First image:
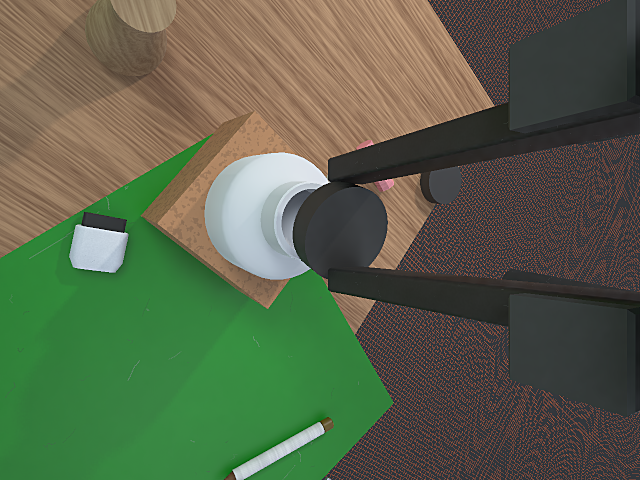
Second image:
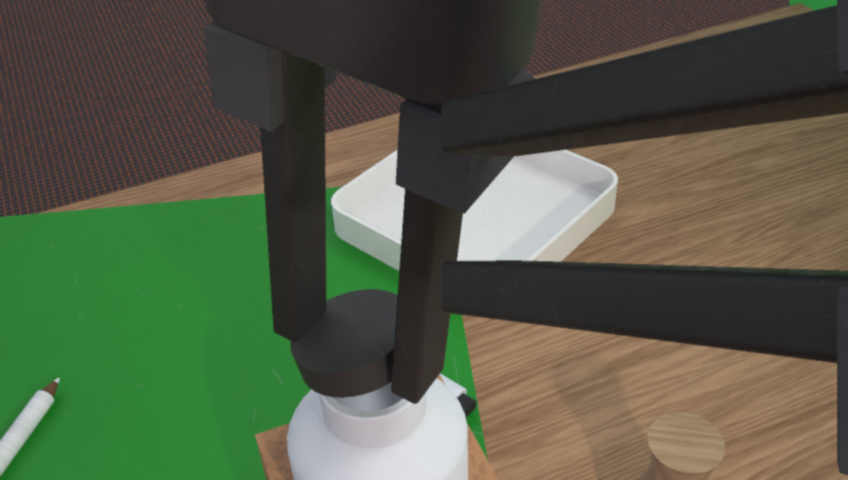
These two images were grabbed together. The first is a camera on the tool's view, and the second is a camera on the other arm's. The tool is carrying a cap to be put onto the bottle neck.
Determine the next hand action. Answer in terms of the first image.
Swing the cap's rear end 13° toward the top of the picture and 3° toward the viewer, pivoting on its leading end. Shift the cap 3.7 mm toward the viewer. Then push it straight on.
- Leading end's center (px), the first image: x=334, y=227
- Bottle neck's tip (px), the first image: x=311, y=222
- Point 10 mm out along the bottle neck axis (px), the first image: x=321, y=223
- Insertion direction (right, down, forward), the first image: [-0.51, -0.12, 0.85]
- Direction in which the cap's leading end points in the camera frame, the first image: [-0.50, -0.34, 0.80]
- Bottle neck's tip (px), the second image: x=370, y=377
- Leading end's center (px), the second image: x=359, y=353
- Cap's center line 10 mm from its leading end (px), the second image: x=351, y=332
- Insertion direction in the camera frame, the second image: [0.04, 0.77, 0.64]
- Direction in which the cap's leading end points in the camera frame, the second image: [0.24, 0.80, 0.55]
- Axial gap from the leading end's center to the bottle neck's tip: 15.3 mm
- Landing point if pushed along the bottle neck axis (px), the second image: x=363, y=382
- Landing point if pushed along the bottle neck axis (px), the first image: x=317, y=224

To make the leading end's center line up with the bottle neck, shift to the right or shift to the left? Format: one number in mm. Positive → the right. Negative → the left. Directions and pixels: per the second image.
3.0

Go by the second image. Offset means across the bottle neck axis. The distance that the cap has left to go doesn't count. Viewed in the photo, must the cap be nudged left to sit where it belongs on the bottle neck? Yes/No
No
